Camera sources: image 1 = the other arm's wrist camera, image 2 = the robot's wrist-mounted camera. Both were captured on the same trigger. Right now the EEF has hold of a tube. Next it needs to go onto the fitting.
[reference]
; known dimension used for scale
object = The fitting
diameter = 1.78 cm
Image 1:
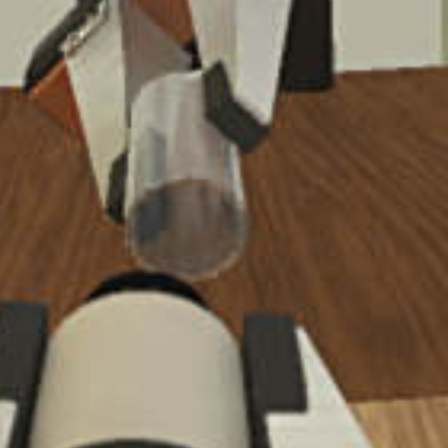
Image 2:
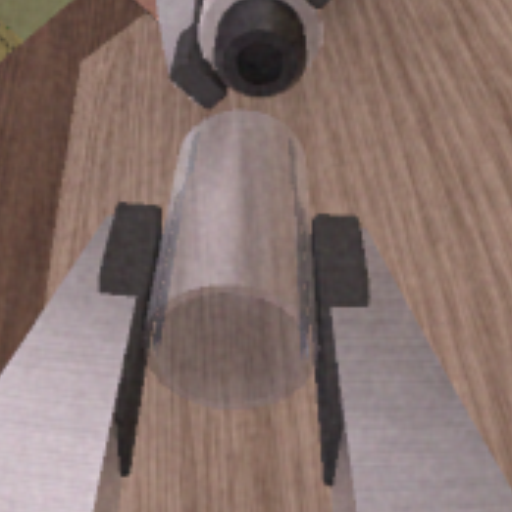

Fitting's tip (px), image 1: [145, 311]
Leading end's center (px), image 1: [186, 231]
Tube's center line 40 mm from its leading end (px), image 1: [181, 128]
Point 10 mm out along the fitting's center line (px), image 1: [147, 273]
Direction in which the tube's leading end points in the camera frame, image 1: [0.03, 0.31, -0.95]
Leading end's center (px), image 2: [242, 165]
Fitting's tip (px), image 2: [260, 64]
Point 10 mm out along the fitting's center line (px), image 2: [259, 88]
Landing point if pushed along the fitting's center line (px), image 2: [245, 91]
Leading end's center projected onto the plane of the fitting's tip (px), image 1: [188, 325]
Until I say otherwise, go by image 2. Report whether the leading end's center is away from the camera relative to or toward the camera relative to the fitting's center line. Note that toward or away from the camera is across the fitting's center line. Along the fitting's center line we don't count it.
Away
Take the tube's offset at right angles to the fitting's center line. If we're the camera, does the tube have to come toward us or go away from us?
toward us
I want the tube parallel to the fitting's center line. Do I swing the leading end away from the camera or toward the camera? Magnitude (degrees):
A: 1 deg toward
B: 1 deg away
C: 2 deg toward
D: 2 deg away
C
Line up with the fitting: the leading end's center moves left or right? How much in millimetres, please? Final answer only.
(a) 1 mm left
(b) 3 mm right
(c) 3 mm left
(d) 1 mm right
b
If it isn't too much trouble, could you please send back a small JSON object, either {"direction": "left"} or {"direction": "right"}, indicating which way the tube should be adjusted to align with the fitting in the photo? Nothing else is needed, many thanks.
{"direction": "right"}
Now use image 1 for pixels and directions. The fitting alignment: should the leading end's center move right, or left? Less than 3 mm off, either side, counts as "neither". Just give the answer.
Left
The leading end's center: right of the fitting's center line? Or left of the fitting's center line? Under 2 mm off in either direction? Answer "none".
Right
